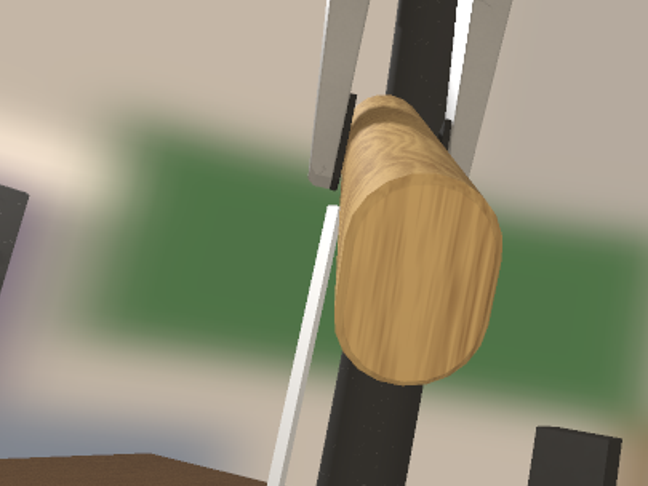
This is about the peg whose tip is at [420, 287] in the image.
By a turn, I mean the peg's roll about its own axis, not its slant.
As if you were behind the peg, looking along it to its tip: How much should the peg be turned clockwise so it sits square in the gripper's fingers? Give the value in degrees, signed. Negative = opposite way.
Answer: -5
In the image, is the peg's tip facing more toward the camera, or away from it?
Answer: Toward
